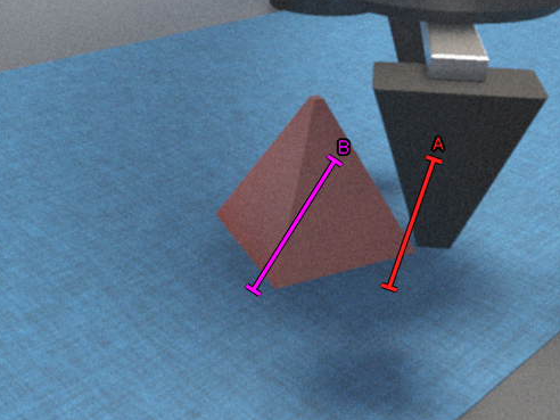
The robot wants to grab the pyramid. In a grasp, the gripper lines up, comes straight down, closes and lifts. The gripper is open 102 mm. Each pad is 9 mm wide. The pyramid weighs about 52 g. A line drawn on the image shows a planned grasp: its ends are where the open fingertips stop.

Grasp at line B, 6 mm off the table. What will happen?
It slips out of the fingers as they lift.
